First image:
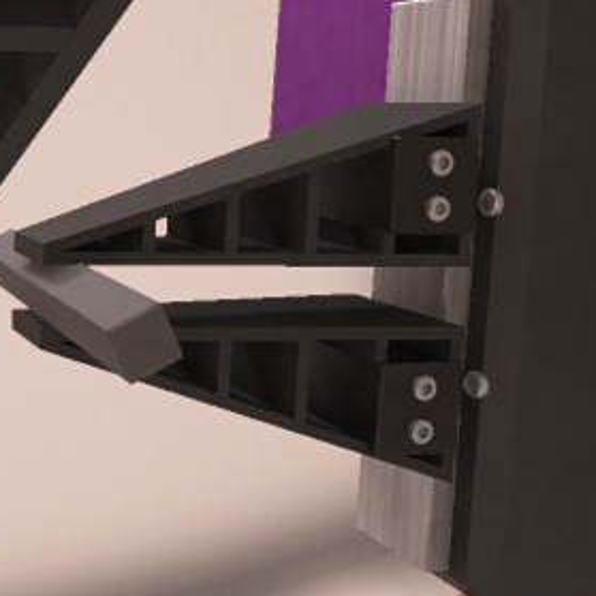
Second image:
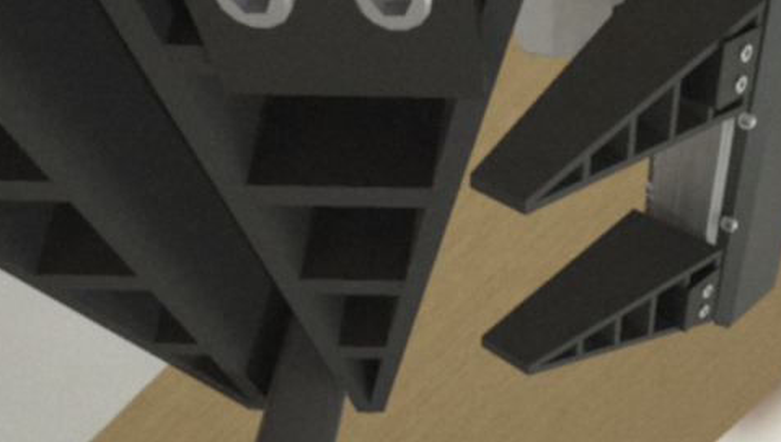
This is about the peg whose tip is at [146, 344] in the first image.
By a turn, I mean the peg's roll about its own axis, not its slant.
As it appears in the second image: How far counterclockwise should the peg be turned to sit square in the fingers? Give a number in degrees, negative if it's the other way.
27
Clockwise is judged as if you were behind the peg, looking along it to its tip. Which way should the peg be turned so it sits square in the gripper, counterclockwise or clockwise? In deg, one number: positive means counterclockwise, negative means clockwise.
27
